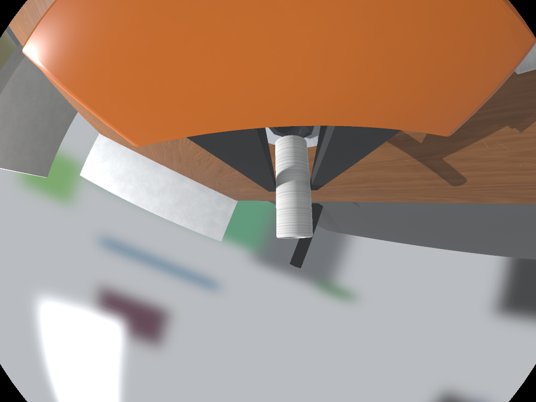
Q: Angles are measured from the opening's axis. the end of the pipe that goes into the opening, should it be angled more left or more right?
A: right
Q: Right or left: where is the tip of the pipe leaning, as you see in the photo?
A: left
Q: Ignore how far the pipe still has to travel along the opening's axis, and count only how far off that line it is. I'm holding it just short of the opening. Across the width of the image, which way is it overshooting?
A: To the right.
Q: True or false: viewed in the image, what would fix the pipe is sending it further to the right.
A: False
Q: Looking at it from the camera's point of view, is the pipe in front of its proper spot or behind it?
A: behind
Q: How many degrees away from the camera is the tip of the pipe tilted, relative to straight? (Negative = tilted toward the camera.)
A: 6°
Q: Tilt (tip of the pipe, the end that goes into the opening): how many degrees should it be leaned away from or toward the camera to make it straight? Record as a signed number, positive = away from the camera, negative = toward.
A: -6°
